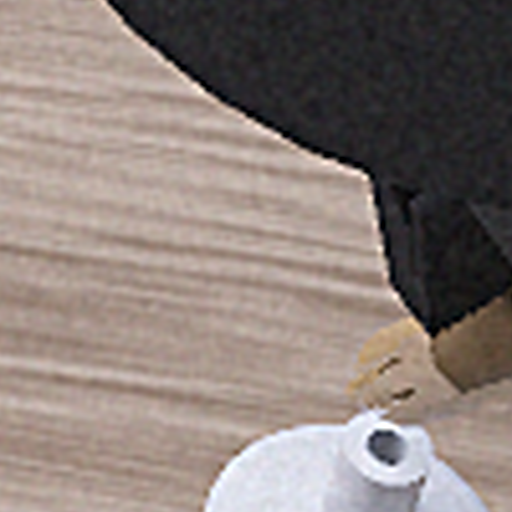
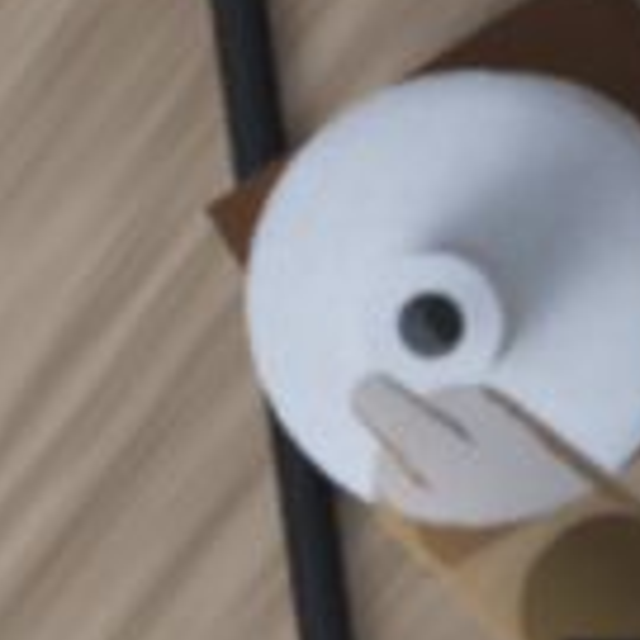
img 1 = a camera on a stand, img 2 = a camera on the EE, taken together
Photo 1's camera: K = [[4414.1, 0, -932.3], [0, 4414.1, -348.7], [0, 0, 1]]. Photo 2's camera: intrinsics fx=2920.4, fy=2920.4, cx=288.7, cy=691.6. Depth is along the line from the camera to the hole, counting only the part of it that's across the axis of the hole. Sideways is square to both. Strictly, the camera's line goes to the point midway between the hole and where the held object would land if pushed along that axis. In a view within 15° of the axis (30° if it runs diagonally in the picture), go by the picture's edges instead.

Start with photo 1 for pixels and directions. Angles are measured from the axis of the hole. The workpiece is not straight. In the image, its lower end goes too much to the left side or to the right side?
left

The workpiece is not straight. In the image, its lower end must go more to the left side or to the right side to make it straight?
right

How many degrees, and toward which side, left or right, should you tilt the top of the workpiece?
13 degrees, left

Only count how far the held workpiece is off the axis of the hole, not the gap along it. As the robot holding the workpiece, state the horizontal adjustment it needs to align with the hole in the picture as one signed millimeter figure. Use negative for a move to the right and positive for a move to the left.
-4.1 mm

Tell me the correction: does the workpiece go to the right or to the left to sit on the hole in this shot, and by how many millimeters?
To the right, 4.1 millimeters

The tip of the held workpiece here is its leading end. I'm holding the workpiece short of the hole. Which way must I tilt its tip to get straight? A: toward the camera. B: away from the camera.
A

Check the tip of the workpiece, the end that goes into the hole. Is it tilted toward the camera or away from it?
Away from it
